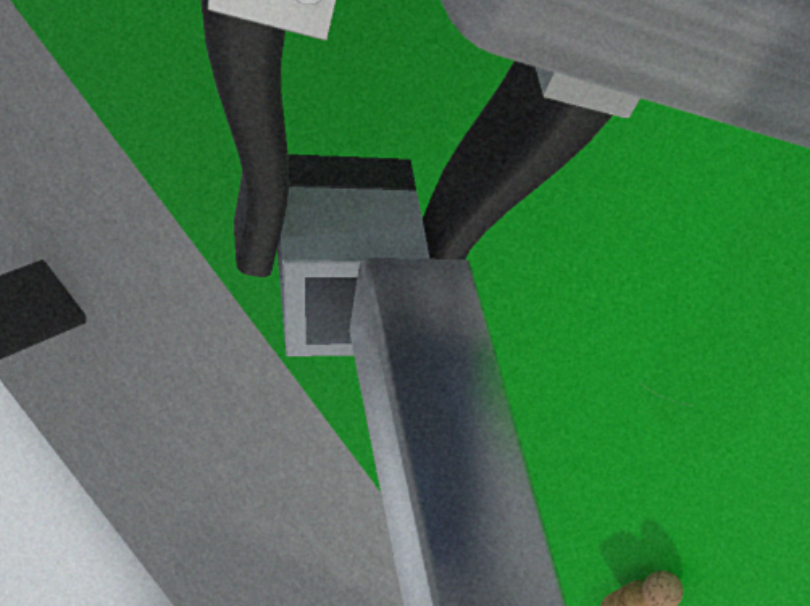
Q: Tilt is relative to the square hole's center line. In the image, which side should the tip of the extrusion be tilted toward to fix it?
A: Right
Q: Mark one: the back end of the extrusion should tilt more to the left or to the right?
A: left
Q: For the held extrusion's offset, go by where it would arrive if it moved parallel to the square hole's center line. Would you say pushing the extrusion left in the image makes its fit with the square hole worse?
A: No
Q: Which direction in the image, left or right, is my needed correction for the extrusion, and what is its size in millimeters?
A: Left, 10.9 mm
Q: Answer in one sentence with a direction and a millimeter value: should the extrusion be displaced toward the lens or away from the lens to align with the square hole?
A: It should be displaced 25.0 mm away from the lens.
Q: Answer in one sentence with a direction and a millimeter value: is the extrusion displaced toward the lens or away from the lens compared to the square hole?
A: It is displaced 25.0 mm toward the lens.
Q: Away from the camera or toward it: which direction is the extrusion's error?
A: Toward the camera.
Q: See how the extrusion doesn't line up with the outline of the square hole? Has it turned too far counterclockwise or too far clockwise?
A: clockwise
